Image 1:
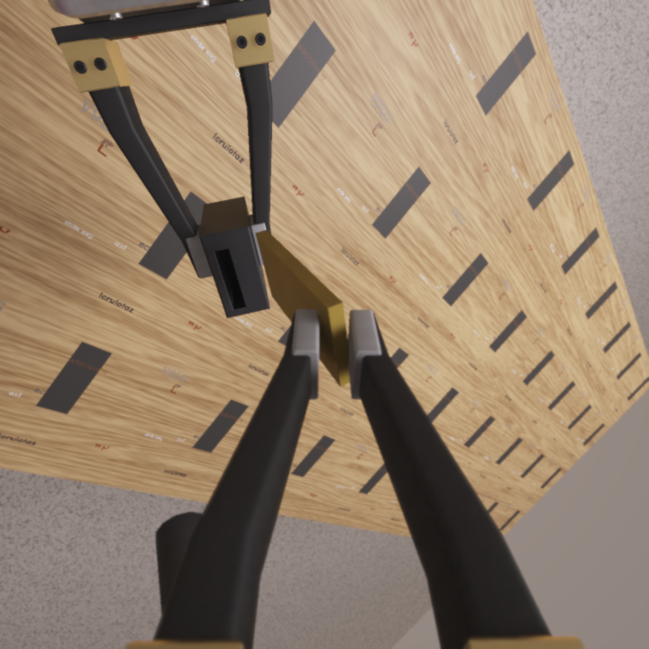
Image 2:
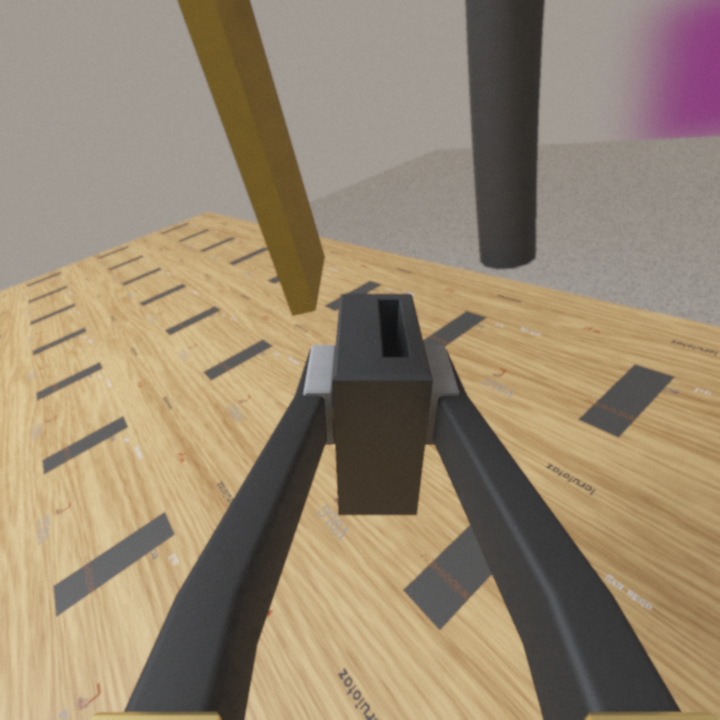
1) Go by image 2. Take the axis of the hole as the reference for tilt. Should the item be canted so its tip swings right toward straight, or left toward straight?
Left
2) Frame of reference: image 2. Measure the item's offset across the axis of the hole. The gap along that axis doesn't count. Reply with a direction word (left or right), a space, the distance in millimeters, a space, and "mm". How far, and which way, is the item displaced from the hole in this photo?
left 23 mm
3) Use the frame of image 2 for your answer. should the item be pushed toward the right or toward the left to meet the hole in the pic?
toward the right
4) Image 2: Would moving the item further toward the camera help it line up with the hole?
No
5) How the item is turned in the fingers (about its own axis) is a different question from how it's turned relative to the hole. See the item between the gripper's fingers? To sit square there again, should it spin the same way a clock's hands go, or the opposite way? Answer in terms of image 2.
It should spin the same way as a clock's hands, by 9.6°.
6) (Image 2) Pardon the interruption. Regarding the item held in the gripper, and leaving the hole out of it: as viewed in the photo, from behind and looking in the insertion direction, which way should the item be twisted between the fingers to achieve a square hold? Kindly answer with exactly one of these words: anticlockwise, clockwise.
clockwise
